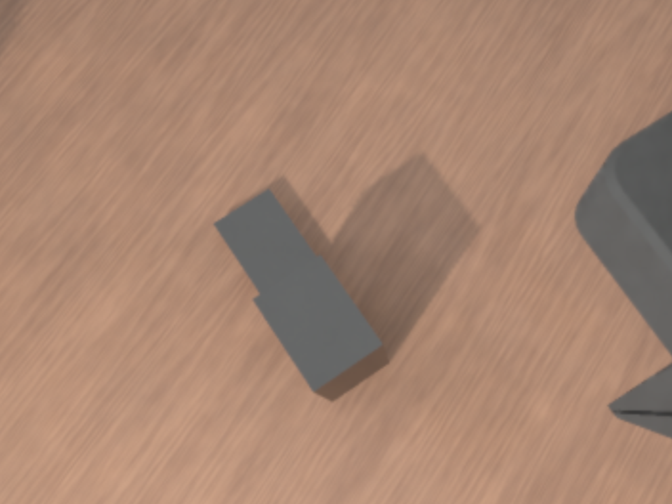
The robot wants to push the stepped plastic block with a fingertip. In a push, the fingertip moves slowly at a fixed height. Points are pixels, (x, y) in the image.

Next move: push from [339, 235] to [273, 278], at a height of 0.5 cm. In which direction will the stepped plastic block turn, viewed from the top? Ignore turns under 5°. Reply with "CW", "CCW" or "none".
CCW
